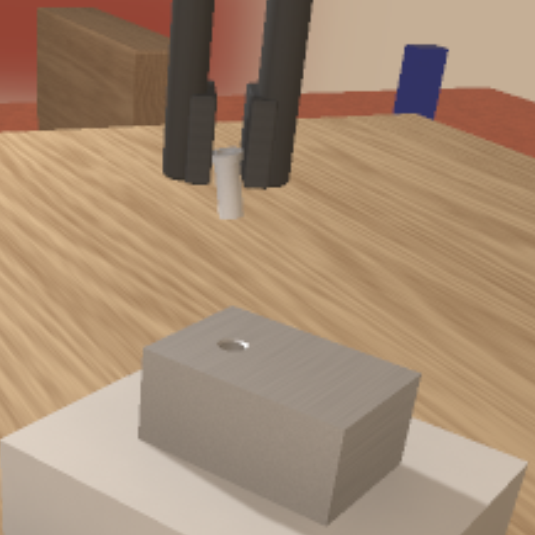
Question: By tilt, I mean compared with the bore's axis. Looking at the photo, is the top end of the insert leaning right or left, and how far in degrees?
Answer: Left, 10.4°

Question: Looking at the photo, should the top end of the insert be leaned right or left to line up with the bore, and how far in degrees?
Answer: Right, 10.4°

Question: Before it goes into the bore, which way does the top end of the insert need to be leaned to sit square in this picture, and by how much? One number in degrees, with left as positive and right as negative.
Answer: -10.4°

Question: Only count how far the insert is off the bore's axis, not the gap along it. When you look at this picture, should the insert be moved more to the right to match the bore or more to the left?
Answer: right

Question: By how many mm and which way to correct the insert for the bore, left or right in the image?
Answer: 3.9 mm right
